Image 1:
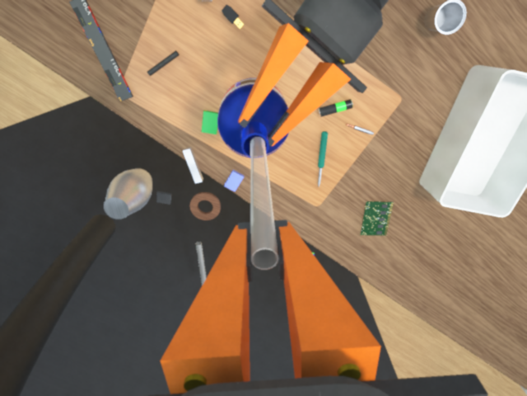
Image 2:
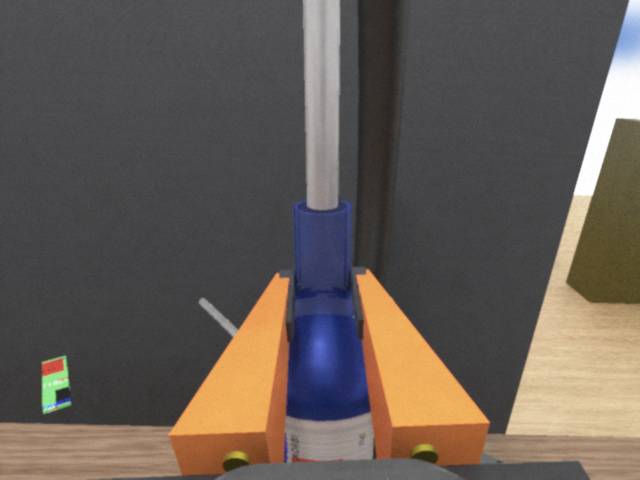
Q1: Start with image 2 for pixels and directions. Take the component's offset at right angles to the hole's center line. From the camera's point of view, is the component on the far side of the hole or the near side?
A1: The near side
